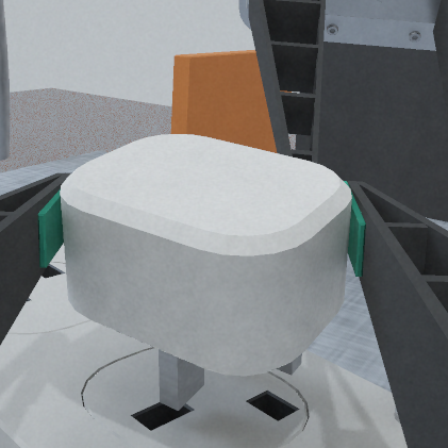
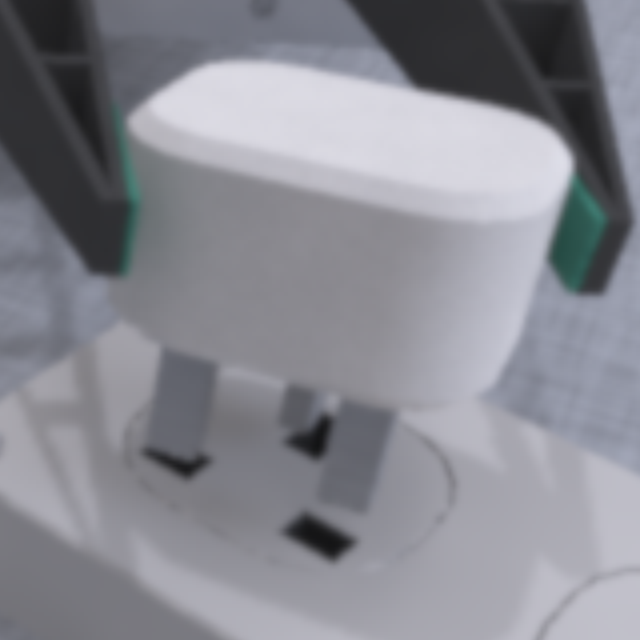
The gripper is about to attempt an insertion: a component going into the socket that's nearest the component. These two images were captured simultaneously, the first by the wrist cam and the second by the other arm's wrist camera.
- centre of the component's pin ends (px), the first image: (206, 372)

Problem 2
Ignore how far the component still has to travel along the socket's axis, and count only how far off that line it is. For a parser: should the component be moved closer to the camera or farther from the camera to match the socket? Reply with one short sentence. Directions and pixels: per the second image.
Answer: It should be moved farther from the camera.

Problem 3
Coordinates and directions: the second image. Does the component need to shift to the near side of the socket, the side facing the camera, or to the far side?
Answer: far

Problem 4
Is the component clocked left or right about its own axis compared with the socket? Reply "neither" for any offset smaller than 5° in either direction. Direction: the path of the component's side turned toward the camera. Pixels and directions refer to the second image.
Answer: right

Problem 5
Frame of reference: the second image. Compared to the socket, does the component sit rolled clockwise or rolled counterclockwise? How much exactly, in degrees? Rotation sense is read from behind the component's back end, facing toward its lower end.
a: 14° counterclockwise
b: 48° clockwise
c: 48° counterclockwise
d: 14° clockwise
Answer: a

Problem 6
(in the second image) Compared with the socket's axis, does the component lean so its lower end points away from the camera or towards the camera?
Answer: towards

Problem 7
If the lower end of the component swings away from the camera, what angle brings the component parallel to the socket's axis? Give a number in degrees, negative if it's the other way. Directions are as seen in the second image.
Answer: 9
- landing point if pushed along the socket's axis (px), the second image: (276, 469)
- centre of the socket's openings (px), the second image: (287, 461)
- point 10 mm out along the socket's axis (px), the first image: (197, 348)
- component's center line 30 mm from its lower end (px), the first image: (206, 229)
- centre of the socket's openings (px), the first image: (194, 397)
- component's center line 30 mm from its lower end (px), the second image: (334, 210)
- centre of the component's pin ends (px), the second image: (282, 443)
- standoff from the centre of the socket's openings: 4.3 mm
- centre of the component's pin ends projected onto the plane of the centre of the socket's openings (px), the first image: (205, 393)
